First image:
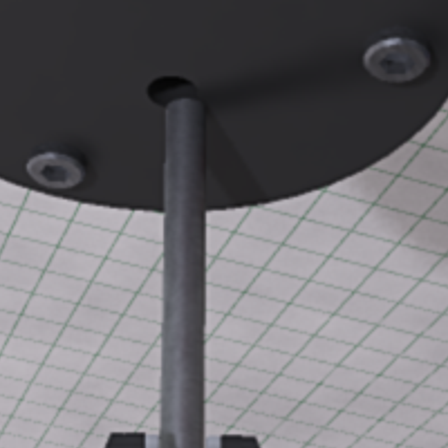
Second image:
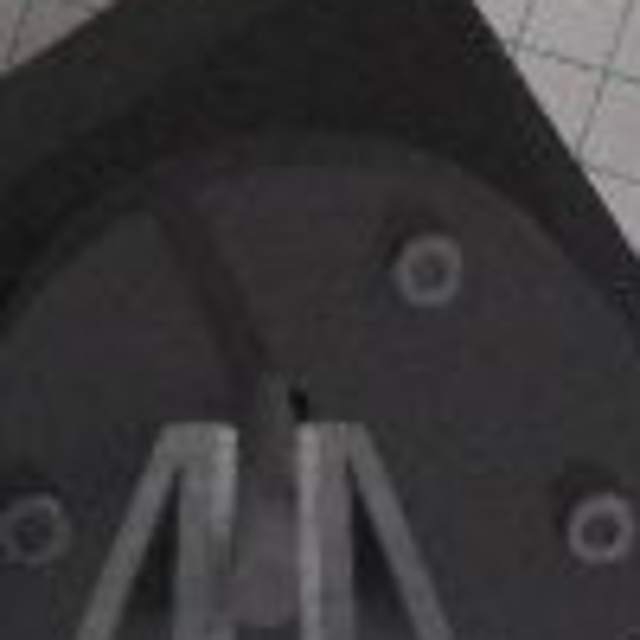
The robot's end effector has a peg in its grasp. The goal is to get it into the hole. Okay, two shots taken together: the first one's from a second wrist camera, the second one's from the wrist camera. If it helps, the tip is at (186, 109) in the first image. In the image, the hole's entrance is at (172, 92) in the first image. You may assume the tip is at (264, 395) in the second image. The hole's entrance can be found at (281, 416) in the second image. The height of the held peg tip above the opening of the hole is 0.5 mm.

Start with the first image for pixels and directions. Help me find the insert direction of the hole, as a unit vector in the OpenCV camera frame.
[0.07, -0.80, 0.59]

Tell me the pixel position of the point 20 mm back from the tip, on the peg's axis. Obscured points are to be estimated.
(184, 276)

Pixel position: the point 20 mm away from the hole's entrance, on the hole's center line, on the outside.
(157, 247)

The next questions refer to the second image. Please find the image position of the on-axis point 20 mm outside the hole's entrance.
(298, 494)

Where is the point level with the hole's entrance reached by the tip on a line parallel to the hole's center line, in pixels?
(264, 393)

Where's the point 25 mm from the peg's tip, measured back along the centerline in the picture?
(264, 452)

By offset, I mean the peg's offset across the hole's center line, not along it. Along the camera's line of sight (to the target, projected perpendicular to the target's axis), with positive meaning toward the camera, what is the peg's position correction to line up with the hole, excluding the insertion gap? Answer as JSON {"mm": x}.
{"mm": -2.4}

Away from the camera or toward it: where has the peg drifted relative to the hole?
Toward it

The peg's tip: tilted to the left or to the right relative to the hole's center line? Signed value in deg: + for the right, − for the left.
+2

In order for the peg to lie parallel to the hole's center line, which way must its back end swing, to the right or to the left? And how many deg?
2° right

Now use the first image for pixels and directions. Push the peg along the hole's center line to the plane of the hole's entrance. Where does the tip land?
(186, 105)

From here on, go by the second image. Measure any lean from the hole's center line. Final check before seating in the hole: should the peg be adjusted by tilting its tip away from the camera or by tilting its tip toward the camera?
It should be adjusted by tilting its tip 8° toward the camera.

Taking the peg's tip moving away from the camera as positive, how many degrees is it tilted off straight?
8°

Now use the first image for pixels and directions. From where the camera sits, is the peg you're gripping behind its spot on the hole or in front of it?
Behind
